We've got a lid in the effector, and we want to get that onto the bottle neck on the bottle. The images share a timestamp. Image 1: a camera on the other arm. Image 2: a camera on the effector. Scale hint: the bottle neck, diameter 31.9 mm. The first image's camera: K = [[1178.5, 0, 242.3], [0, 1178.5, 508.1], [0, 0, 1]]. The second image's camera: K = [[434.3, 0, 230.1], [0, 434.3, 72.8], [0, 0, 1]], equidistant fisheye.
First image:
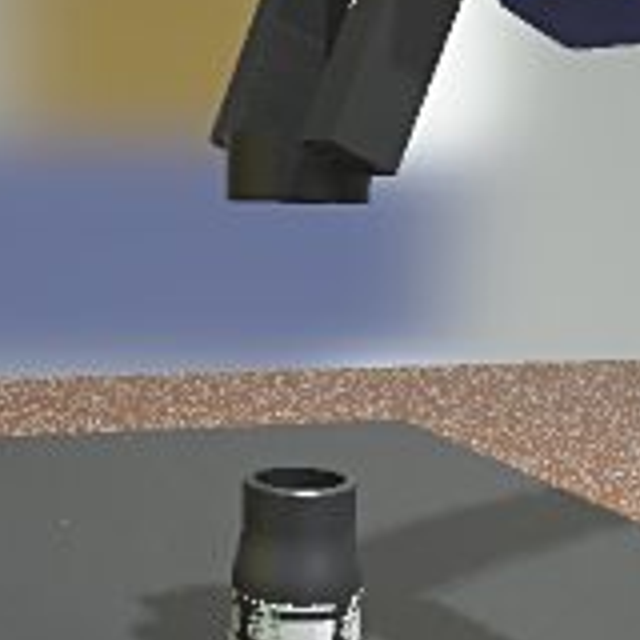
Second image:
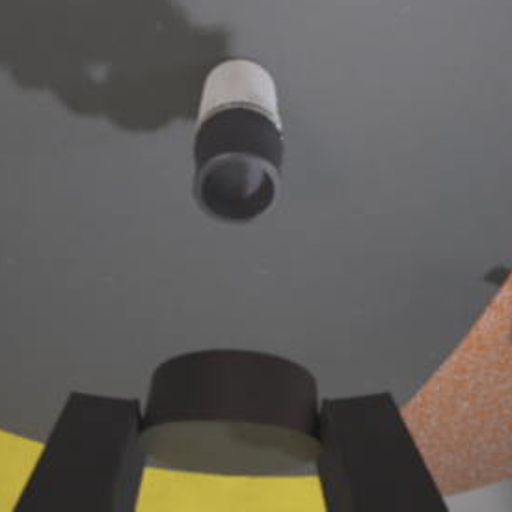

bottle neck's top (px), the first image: [300, 478]
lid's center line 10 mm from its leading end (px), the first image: [299, 162]
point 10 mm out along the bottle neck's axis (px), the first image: [301, 443]
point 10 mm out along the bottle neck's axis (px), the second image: [237, 209]
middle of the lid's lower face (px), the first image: [297, 201]

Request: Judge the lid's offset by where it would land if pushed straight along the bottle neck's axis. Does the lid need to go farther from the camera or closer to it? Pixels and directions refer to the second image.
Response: Closer to the camera, by 3 mm.

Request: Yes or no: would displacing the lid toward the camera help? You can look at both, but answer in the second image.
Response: Yes
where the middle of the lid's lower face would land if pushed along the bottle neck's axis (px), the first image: [289, 479]
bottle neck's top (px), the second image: [237, 191]
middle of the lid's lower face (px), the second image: [233, 390]
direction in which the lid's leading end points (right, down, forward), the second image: [0.06, -0.35, 0.94]
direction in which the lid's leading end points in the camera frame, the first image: [-0.02, 0.97, 0.23]
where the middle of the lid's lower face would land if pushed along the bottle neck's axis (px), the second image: [237, 199]
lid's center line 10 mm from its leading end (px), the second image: [231, 427]
